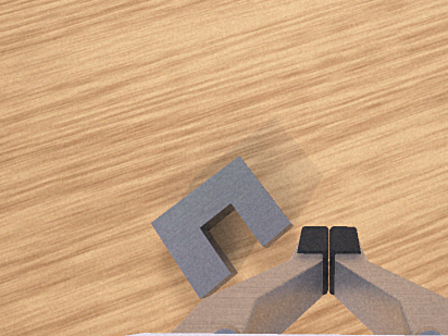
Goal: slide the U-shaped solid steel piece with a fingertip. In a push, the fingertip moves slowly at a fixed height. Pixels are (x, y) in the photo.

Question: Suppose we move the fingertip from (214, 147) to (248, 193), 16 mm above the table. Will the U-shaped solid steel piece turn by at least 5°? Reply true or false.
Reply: true
